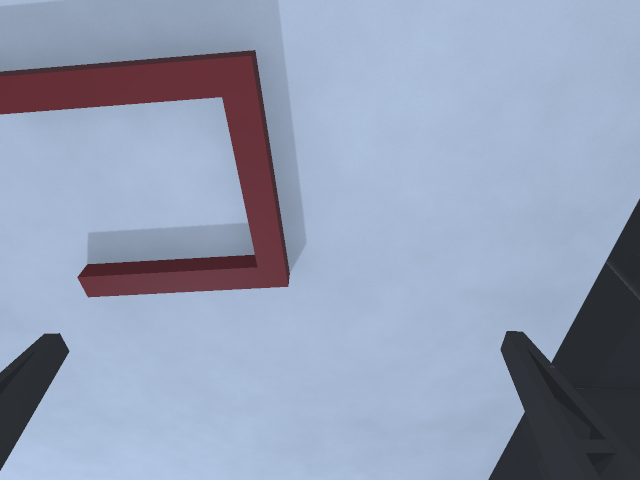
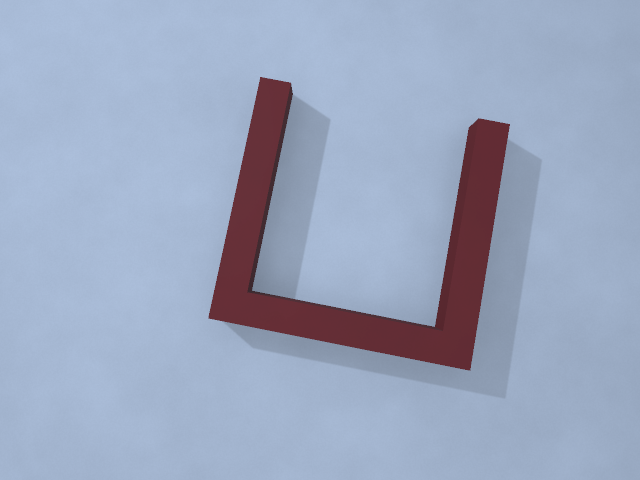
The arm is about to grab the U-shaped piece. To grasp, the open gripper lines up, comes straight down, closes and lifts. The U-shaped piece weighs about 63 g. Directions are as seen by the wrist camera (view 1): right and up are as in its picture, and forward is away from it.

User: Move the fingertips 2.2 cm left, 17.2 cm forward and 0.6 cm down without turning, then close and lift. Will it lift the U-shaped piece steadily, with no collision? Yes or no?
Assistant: No
